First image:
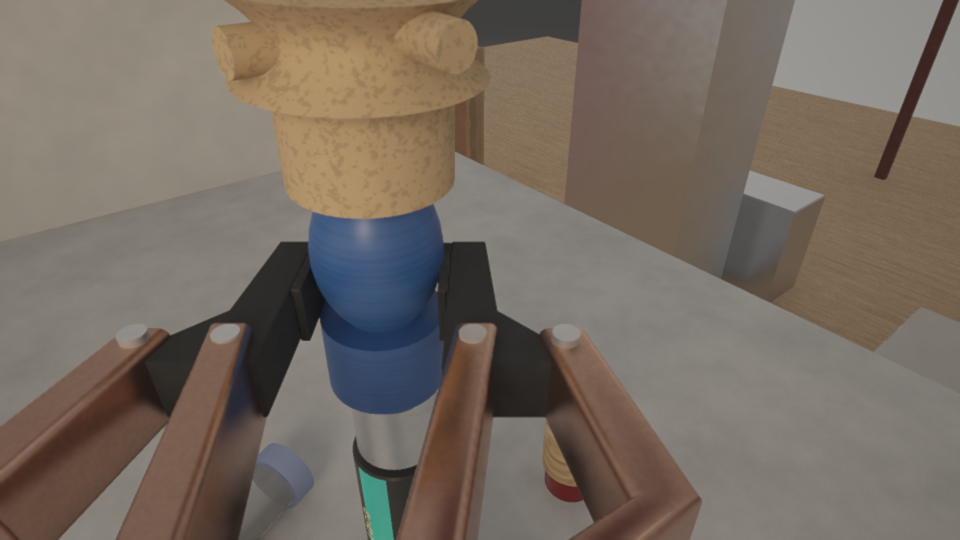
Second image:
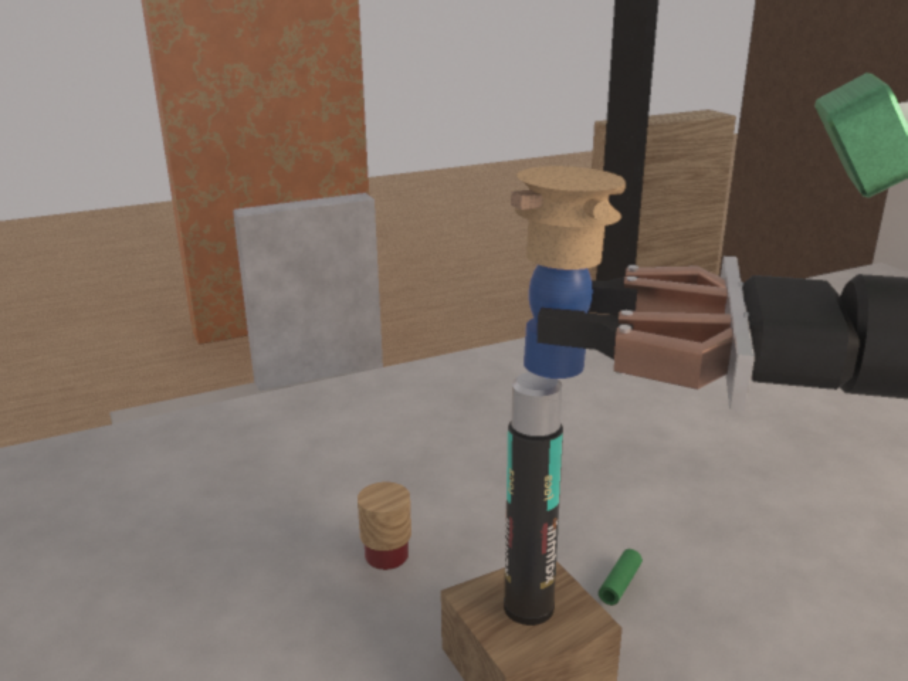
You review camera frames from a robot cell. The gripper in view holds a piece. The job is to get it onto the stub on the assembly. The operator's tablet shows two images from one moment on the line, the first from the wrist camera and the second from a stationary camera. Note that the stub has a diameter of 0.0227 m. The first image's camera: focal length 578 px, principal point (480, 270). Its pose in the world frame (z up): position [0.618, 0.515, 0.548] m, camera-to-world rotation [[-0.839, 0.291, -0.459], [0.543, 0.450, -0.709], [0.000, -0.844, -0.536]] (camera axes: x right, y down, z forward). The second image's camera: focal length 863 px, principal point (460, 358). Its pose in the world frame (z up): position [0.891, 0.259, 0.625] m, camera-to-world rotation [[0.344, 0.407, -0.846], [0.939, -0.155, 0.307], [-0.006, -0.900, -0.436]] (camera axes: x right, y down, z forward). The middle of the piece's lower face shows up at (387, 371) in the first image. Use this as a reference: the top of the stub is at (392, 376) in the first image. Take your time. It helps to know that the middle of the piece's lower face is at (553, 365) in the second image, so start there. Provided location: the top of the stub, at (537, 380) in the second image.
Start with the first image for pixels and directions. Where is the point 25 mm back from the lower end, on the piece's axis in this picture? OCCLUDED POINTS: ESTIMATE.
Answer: (380, 287)
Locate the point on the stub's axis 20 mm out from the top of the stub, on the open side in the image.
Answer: (385, 313)
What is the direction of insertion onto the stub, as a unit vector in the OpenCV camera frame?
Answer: [0.00, 0.84, 0.54]
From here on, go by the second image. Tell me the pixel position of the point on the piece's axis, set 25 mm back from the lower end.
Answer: (558, 313)
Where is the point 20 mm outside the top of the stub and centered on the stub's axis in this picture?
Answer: (538, 340)
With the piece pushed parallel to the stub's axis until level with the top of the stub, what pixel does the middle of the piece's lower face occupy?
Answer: (552, 381)
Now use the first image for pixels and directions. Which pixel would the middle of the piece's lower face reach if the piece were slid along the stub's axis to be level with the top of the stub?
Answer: (390, 395)
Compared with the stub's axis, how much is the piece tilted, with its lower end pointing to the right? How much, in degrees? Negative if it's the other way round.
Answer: -1
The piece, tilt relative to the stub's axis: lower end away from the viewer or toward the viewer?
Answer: Away
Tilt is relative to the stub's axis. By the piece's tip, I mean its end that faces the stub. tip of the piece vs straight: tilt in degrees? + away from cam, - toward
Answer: +2°
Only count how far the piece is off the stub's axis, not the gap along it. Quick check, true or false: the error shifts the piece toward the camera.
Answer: True
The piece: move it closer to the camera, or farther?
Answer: Farther
